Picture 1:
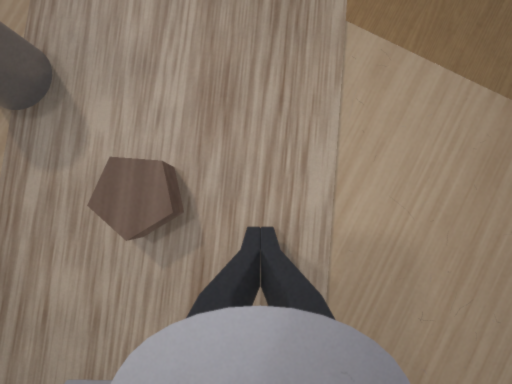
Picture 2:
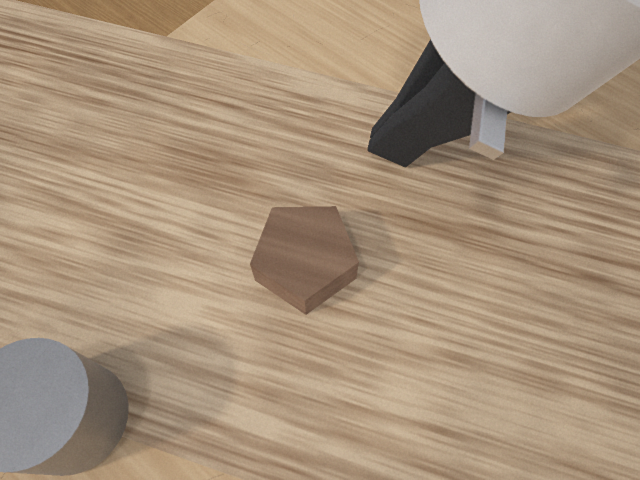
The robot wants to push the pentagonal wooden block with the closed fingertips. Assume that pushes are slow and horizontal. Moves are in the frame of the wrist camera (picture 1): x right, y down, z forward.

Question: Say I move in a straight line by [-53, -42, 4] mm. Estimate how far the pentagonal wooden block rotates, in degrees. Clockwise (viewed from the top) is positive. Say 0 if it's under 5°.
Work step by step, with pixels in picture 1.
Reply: The push goes from [260, 244] to [169, 171].
In picture 1, it goes mostly left.
The center of mass is at [140, 196].
The push's line passes above the center of mass.
Pushing left, above the center of mass, turns it counterclockwise.
Answer: -18
